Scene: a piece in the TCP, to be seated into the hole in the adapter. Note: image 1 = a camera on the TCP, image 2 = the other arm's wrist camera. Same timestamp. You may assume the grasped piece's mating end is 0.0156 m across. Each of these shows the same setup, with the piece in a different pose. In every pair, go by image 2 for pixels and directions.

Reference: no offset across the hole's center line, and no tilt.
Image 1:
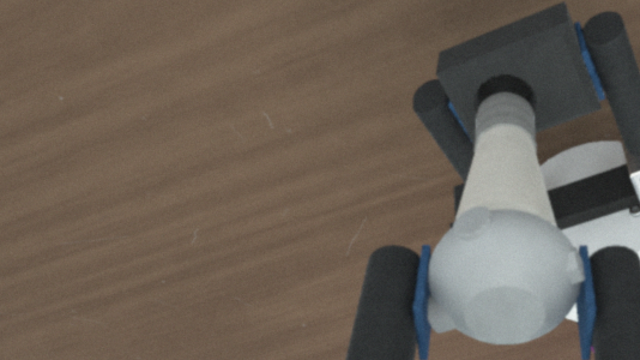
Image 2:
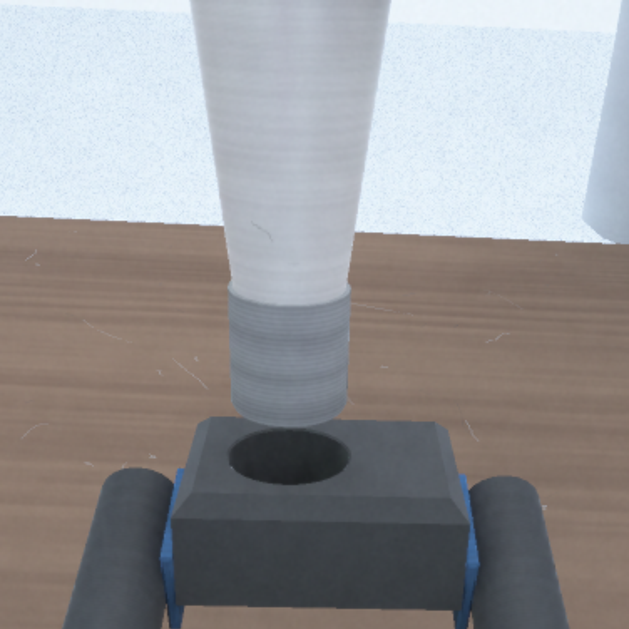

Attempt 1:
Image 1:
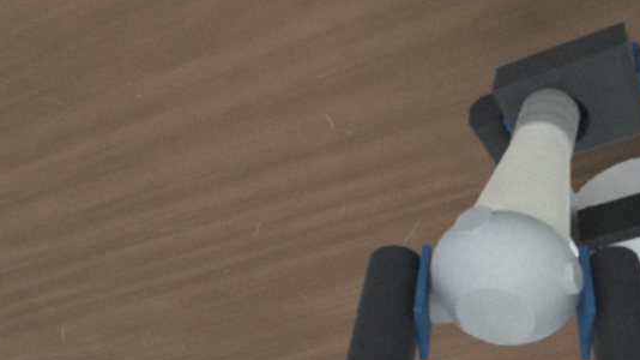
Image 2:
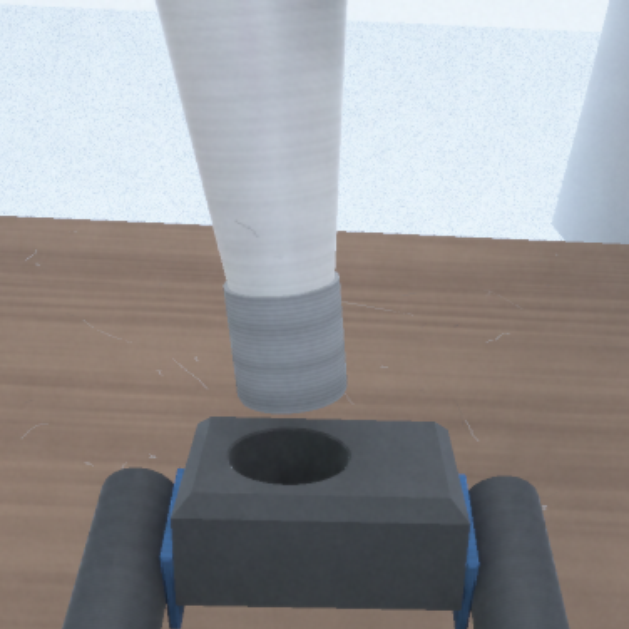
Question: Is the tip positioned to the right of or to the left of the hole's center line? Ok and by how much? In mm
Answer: 0.5 mm right
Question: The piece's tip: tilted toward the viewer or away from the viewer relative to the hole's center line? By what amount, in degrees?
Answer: 2° toward
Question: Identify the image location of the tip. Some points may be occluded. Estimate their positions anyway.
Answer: (292, 392)
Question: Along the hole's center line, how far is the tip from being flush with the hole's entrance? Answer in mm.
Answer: 6.4 mm
